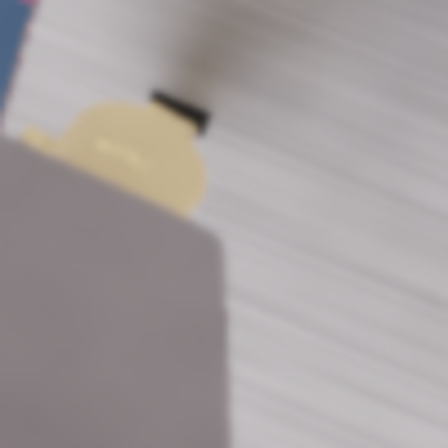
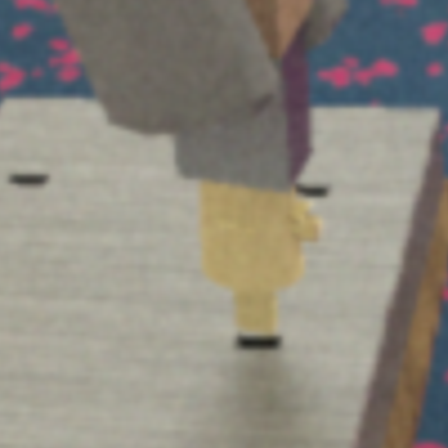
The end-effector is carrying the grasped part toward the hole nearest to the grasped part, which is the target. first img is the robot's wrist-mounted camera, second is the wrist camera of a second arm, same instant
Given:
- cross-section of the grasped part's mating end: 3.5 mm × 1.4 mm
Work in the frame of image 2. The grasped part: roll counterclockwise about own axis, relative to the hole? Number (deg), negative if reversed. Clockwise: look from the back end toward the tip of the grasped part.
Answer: -7

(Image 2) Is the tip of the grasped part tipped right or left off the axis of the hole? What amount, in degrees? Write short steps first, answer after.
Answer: Tip at (257, 327)
20 mm back along its center line: (243, 143)
If it were straight, that would be at (238, 134)
The difference has a component of 4.5 px right
At about 11.97 px/mm, that's 4.5 / 11.97 = 0.4 mm
Its back end leans asin(0.4 / 20) = 1° that way, so its tip points left
=> 1° left

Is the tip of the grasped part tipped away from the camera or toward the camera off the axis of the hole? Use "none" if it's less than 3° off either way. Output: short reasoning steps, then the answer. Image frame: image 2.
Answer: If it were straight, the grasped part would be seen about 54° from end-on
It's seen about 50° from end-on
Its back end leans 54 - 50 = 4° toward the camera, so its tip points away from the camera
=> away

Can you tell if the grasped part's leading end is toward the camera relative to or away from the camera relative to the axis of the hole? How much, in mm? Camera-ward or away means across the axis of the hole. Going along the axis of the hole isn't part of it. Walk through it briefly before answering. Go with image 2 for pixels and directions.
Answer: Image 2: tip at (257, 327), hole at (258, 342)
Image 1: tip at (169, 123), hole at (178, 113)
Let g be the gap along the axis, d the offset away from image 2's camera, and s the offset to the right in image 2
s ≈ 0.1 mm
In image 2 it looks 1.3 mm out along the axis: 0.81 g + 0.59 d = 1.3
In image 1 it looks -0.1 mm across the axis (right is positive): 0.48 d - 0.88 s = -0.1
Solving: g = 1.6 mm, d = 0.0 mm
=> 0.0 mm

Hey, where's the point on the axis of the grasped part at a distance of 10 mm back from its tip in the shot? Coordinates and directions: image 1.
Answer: (120, 178)

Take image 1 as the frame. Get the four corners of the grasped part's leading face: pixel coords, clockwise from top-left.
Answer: (150, 101), (198, 128), (189, 146), (141, 118)

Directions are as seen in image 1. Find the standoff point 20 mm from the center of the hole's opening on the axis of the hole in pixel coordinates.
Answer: (81, 253)

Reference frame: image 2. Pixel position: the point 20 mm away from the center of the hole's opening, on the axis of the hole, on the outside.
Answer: (238, 150)

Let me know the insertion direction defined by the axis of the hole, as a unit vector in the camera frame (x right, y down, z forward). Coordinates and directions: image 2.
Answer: [0.07, 0.85, 0.52]

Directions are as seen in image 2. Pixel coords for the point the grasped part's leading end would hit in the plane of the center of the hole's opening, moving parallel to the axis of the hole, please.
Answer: (259, 342)

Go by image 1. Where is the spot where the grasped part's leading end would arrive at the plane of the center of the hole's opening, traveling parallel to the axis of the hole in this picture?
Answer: (176, 113)
